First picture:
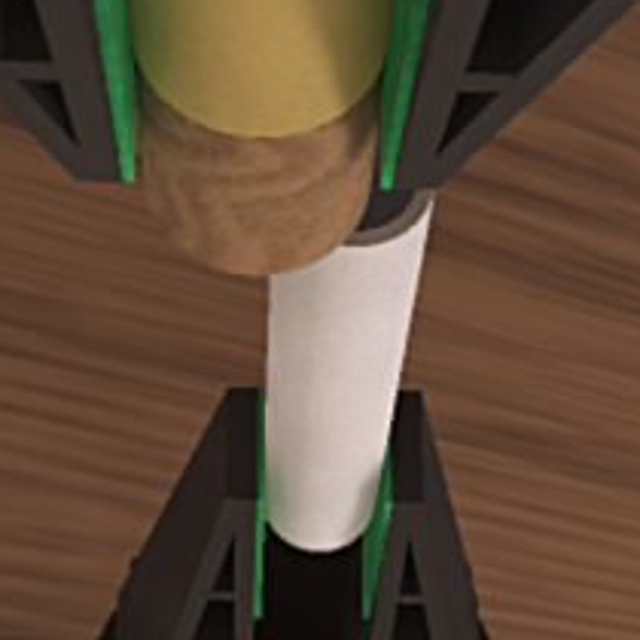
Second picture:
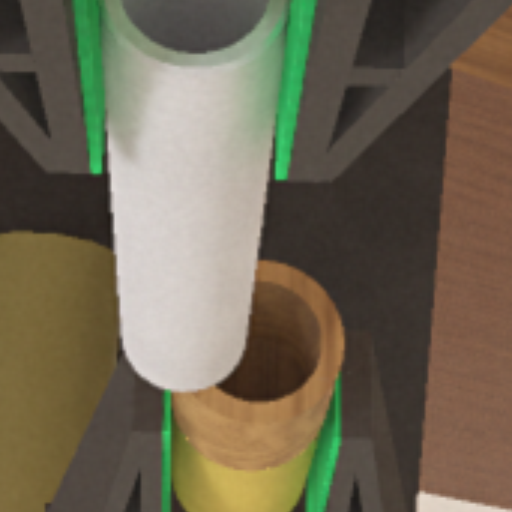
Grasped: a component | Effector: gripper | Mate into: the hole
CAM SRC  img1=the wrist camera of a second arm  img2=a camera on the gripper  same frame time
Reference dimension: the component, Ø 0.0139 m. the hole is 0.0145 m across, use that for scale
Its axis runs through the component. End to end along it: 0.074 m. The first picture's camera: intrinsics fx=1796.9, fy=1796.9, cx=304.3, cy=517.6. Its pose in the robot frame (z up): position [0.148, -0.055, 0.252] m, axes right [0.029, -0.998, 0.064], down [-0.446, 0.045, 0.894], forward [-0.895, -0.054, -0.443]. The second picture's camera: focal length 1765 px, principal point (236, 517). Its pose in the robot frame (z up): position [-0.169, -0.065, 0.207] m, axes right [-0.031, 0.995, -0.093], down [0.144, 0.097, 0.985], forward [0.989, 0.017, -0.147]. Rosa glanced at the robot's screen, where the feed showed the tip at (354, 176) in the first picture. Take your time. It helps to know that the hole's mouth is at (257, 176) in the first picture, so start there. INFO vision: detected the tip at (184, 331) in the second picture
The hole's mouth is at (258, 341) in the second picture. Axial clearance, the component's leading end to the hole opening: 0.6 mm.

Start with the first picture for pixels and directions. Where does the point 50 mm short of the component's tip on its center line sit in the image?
(327, 418)
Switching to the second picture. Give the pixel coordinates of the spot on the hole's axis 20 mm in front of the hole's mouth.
(268, 276)
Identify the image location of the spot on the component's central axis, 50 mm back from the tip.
(190, 134)
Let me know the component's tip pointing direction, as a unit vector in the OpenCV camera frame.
[-0.04, 0.23, 0.97]
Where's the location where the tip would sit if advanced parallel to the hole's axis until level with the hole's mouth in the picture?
(184, 333)
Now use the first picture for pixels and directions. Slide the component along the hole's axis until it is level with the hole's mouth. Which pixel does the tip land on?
(355, 172)
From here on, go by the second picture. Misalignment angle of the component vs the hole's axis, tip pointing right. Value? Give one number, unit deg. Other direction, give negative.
0.0
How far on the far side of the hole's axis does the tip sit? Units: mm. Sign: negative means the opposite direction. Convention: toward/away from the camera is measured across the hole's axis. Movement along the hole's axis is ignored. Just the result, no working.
0
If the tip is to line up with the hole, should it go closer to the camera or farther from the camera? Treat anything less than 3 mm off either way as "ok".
ok
